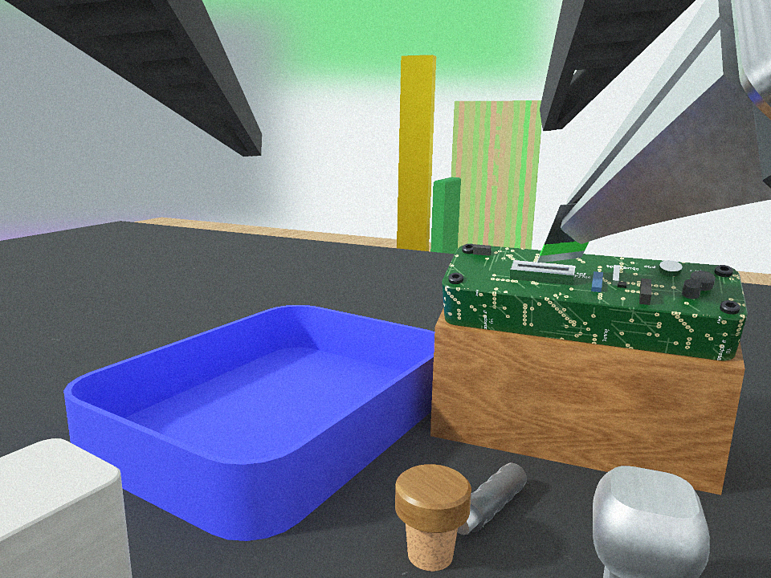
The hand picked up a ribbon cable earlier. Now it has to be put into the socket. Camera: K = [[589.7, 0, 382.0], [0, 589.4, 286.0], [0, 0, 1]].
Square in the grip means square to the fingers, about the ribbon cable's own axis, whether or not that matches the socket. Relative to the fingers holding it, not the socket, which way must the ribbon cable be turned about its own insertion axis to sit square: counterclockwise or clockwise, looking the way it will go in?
Clockwise
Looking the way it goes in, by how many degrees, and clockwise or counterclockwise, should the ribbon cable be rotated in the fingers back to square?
It should be rotated 32° clockwise back to square.
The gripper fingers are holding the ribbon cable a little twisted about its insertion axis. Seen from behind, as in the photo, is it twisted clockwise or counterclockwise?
Counterclockwise
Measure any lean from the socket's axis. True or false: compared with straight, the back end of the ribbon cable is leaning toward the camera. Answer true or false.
true
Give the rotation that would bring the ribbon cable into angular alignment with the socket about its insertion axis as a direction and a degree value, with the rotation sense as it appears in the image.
clockwise 31 deg
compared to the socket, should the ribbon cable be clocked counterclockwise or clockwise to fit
clockwise
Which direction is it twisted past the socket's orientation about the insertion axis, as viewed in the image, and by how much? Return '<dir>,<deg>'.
counterclockwise,31
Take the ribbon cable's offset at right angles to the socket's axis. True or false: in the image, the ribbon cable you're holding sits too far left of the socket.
False
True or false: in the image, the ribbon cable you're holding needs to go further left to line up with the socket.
True
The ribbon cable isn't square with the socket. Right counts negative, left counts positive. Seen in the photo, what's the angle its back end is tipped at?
-14°
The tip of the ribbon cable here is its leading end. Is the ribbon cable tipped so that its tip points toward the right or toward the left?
Its tip points toward the left.
